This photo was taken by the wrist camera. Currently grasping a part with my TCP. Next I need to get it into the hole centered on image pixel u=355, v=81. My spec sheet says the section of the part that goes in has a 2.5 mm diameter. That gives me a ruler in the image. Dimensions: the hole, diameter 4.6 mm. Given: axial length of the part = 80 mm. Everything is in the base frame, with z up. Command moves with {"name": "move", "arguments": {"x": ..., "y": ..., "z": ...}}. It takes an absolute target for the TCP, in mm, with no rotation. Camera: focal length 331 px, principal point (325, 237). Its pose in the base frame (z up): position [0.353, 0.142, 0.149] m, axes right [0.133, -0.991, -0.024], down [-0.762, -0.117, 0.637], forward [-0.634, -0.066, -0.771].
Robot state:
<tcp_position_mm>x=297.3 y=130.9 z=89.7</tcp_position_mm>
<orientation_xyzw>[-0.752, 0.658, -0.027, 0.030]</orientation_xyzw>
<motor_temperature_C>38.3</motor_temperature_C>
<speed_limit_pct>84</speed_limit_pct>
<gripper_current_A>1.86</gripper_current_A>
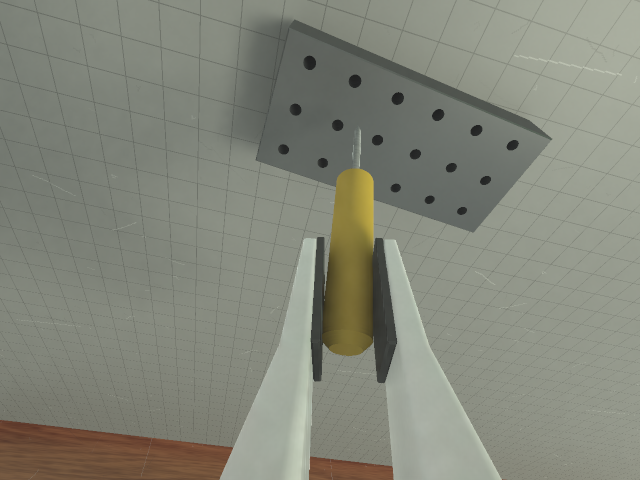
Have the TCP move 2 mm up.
{"name": "move", "arguments": {"x": 297.3, "y": 130.9, "z": 91.7}}
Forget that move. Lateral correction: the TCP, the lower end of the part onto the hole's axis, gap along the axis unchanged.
{"name": "move", "arguments": {"x": 308.9, "y": 133.7, "z": 89.7}}
